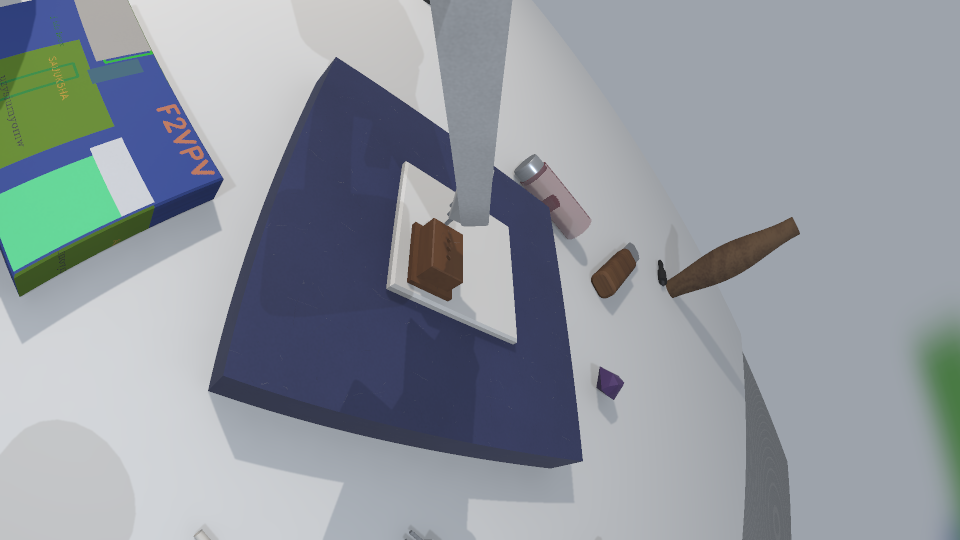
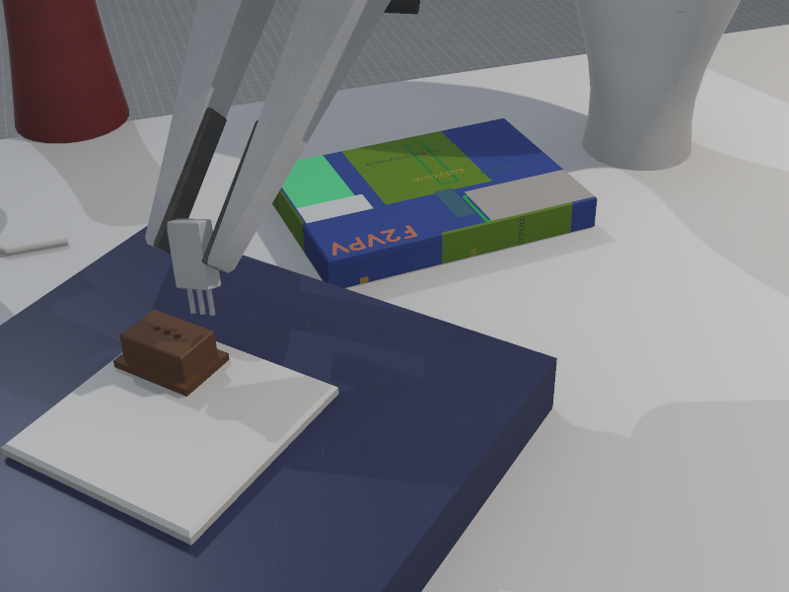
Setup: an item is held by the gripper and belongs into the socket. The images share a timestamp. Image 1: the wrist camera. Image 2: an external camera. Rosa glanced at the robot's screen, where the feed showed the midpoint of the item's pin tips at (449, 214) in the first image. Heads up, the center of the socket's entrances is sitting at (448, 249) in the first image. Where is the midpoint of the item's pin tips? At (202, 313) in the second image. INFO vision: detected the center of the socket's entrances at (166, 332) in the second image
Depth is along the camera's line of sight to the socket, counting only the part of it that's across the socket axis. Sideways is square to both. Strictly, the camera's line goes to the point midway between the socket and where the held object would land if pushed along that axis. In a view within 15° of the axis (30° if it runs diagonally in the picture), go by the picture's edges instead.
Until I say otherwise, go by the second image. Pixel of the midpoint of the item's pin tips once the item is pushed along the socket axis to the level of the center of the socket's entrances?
(205, 331)
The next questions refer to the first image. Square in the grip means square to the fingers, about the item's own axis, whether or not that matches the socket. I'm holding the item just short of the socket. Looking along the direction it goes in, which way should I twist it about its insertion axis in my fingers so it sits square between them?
Counterclockwise
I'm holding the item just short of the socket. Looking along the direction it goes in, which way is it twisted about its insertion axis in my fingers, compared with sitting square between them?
Clockwise
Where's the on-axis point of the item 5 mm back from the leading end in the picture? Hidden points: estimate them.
(455, 208)
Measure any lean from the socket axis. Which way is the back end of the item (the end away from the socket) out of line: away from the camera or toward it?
Toward it
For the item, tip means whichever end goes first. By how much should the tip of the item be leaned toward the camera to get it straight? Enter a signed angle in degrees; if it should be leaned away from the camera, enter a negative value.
21°
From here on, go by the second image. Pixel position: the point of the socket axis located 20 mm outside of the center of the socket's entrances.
(155, 267)
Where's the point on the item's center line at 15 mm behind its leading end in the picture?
(193, 256)
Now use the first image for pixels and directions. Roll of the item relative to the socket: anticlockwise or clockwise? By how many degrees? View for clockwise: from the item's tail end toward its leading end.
4 deg clockwise
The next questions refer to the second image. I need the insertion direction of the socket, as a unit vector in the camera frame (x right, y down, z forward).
[0.02, 0.82, 0.57]
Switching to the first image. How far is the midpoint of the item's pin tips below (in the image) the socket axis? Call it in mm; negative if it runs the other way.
-9.2
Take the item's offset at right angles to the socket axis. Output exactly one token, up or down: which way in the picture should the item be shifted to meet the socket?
down
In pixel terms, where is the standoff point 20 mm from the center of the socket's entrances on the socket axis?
(492, 219)
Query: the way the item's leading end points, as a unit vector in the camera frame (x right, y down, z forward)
[-0.48, 0.28, 0.83]
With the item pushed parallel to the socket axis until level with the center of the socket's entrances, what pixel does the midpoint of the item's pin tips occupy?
(438, 222)
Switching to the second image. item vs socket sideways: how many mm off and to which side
9.7 mm, right
